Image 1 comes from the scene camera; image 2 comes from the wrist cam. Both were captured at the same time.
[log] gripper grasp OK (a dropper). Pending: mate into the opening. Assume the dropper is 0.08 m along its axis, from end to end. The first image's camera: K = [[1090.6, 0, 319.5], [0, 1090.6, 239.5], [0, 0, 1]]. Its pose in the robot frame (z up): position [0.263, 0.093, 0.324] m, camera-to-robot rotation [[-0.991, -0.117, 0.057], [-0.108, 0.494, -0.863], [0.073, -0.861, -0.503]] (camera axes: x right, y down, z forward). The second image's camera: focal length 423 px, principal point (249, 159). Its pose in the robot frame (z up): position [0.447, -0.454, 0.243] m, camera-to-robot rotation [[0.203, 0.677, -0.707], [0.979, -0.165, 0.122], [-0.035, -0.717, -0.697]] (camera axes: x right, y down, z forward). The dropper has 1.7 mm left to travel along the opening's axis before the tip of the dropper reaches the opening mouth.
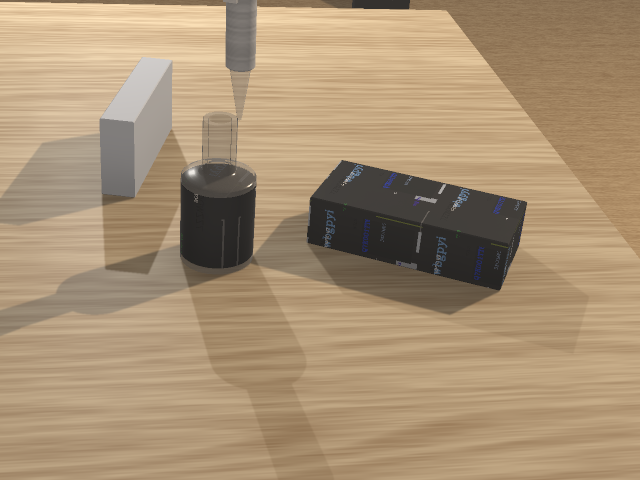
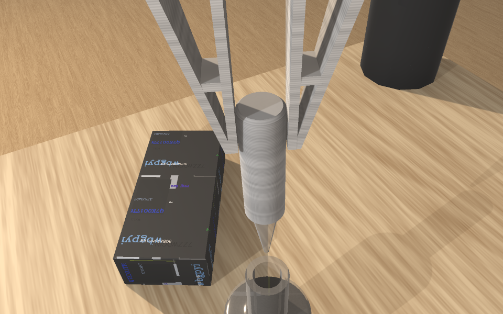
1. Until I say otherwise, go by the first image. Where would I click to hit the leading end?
(239, 119)
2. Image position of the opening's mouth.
(220, 118)
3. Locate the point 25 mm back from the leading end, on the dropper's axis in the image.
(240, 74)
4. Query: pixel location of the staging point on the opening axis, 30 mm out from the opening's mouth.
(222, 65)
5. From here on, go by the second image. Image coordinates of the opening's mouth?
(267, 274)
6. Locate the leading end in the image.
(266, 250)
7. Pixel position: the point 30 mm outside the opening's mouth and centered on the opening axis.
(266, 232)
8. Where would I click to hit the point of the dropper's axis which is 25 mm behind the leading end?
(265, 215)
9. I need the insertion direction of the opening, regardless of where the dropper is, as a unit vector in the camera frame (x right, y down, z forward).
[0.03, 0.72, 0.70]
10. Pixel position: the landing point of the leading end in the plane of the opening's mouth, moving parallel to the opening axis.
(266, 252)
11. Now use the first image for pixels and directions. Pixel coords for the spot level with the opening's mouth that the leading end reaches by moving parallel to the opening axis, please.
(239, 122)
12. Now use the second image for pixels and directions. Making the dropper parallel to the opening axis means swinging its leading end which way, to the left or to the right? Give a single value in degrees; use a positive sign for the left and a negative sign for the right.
1
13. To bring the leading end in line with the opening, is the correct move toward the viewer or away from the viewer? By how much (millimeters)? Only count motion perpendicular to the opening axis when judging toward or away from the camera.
toward, 10.7 mm
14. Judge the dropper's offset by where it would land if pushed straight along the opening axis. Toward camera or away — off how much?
10.7 mm away from the camera.
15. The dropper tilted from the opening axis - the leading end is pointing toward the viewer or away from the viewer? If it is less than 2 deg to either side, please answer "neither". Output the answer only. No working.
neither
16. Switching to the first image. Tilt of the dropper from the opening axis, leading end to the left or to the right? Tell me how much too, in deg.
right, 1 deg
